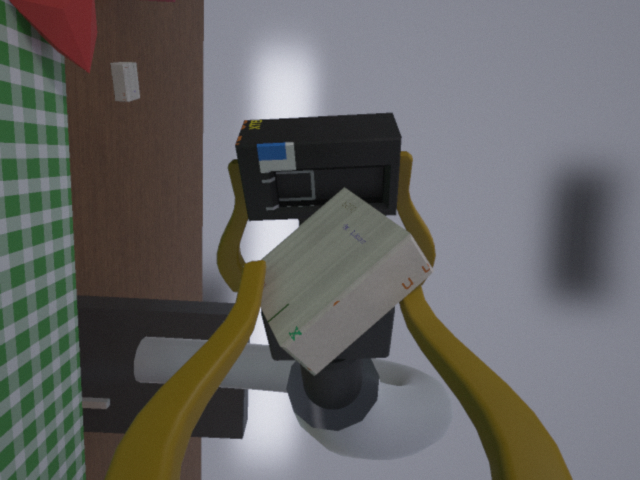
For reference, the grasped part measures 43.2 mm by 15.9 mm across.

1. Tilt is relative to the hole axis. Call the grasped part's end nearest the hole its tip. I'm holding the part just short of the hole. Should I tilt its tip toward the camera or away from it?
Toward the camera.
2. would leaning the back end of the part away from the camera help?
yes
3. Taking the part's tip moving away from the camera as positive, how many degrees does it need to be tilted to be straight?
-11°
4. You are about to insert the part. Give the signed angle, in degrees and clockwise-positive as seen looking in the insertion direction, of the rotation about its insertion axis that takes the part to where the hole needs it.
+30°
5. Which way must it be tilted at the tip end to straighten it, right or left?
right
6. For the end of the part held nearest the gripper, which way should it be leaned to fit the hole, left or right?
left
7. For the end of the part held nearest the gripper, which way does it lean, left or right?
right
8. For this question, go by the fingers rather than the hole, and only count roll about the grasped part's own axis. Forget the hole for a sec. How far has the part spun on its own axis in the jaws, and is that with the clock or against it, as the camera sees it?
33 degrees against the clock
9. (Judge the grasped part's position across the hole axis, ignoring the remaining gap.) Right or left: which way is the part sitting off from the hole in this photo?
left
